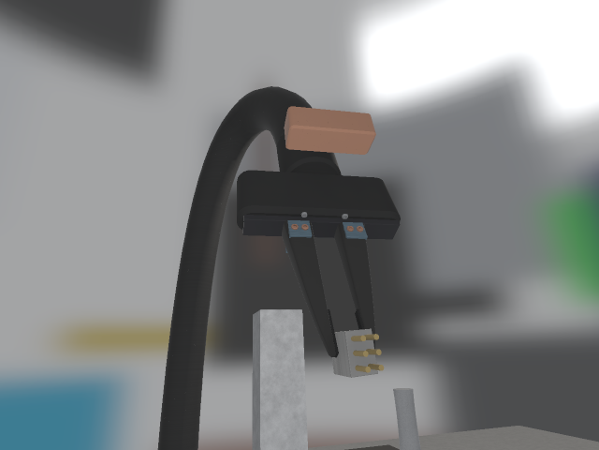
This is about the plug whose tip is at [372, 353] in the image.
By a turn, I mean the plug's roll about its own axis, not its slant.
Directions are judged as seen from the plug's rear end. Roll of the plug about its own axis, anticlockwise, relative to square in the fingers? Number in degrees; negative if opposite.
-4.2
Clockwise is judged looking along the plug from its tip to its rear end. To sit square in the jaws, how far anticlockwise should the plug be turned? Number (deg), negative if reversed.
-4.2
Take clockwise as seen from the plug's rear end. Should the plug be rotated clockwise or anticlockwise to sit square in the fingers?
Anticlockwise
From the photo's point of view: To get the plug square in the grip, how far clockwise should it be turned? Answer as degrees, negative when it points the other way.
+4.2
